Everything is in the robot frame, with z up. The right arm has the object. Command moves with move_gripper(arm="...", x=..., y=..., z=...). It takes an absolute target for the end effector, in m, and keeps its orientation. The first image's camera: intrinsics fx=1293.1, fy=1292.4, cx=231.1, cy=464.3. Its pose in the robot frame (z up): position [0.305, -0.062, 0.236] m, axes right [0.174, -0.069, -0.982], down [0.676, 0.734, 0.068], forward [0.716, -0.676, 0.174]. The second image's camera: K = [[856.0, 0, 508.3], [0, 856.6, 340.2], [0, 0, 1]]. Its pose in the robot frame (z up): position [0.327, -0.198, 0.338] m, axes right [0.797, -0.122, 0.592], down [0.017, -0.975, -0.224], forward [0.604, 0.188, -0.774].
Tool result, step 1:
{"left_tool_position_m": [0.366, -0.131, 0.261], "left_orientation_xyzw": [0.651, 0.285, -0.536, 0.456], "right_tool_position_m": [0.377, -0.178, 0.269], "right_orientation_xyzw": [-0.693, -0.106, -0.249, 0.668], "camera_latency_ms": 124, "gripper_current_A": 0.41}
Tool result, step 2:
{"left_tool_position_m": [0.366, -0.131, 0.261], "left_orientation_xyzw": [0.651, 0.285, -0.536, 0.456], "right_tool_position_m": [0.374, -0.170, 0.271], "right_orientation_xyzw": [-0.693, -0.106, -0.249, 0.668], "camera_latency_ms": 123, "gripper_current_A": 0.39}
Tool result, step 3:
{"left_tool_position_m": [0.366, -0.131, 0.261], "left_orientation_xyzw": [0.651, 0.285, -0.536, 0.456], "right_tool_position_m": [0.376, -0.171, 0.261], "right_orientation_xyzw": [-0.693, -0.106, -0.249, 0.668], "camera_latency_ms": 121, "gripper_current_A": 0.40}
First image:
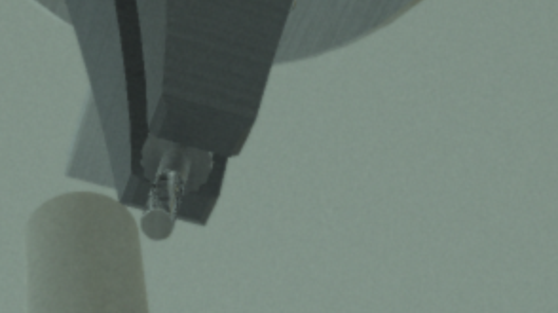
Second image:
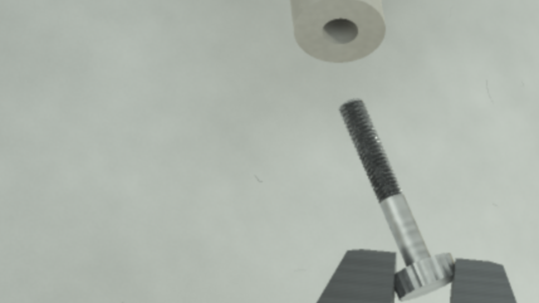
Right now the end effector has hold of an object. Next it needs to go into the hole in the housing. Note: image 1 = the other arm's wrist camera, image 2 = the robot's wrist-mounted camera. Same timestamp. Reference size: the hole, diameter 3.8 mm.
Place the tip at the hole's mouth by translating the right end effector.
move_gripper(arm="right", x=0.373, y=-0.166, z=0.266)

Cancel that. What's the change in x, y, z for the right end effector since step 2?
[0.002, -0.001, -0.010]

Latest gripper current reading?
0.40 A
